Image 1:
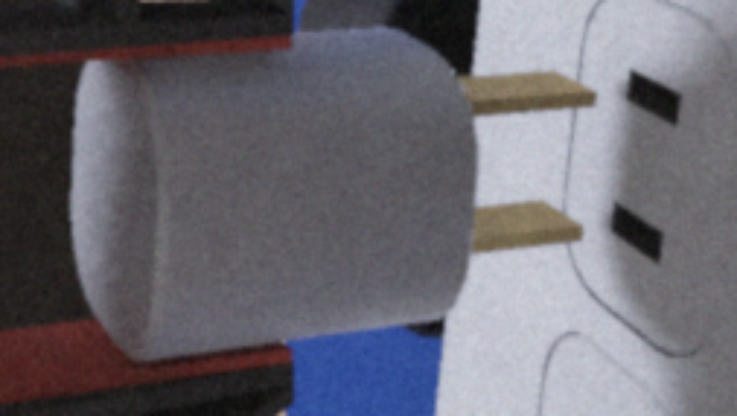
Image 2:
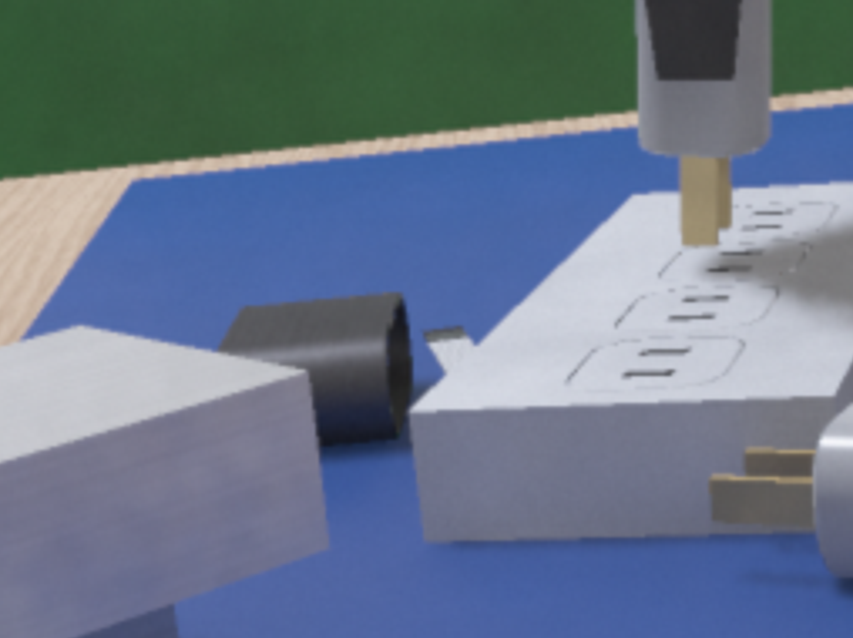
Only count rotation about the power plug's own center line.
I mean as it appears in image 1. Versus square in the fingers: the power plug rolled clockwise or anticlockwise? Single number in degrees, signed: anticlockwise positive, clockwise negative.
-8.5

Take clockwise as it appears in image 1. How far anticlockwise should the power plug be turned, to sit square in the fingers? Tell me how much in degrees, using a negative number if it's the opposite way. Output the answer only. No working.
+8.5

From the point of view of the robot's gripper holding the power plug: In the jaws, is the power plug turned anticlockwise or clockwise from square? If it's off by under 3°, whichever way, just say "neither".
clockwise

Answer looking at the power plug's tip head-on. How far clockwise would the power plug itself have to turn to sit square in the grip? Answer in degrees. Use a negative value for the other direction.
+8.5
